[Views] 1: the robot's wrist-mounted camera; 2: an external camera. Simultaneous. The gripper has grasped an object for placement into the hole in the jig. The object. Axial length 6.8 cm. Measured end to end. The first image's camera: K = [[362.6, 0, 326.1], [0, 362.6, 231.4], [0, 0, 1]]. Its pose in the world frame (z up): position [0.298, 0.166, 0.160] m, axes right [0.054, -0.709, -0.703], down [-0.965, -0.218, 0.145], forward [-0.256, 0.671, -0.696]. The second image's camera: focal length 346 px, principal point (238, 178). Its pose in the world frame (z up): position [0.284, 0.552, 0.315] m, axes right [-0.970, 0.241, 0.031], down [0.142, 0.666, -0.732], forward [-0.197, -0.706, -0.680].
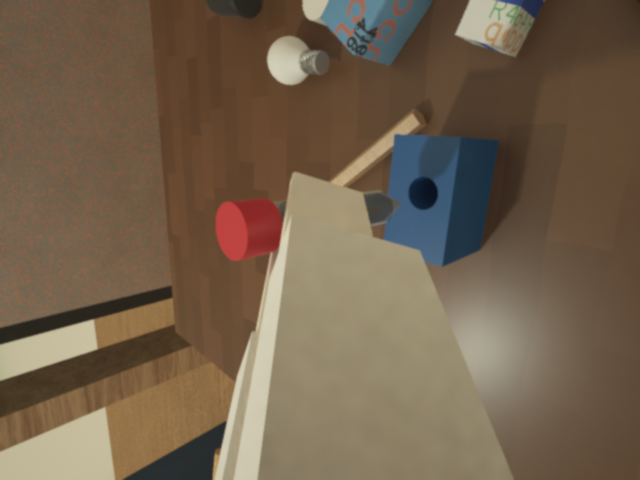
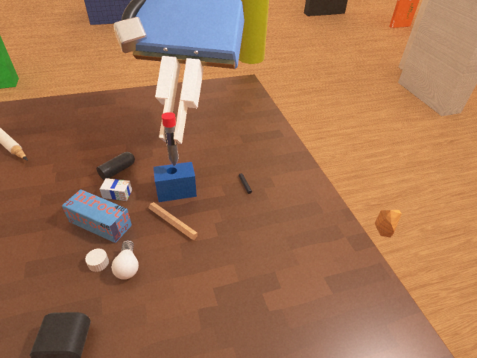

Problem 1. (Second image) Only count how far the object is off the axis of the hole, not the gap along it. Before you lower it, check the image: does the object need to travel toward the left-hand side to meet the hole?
Yes

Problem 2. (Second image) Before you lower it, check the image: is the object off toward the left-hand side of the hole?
No

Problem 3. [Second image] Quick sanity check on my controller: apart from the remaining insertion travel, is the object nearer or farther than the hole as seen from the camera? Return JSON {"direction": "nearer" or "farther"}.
{"direction": "nearer"}

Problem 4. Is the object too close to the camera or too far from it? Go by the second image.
Too close

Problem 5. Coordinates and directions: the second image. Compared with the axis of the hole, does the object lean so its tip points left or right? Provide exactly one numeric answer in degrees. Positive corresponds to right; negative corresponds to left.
0.0

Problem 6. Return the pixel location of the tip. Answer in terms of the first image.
(396, 204)

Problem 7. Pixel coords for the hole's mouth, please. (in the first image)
(422, 193)

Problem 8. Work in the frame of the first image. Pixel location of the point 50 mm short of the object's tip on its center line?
(289, 221)

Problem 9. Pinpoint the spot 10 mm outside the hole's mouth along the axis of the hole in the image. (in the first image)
(408, 195)

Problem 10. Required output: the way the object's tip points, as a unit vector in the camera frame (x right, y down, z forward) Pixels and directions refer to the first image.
[0.70, -0.15, 0.70]

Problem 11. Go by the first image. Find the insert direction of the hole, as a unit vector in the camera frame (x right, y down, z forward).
[0.70, -0.14, 0.70]

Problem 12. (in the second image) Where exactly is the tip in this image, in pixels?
(174, 165)

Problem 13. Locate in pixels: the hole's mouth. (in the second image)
(171, 170)

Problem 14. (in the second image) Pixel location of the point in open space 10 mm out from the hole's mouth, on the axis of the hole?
(170, 164)

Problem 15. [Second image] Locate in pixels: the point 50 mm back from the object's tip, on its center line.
(170, 129)

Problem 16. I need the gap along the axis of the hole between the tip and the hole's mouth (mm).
10.8 mm

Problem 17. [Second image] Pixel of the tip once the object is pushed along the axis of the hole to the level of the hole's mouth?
(175, 172)

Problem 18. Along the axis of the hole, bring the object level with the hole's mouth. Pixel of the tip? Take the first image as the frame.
(412, 201)
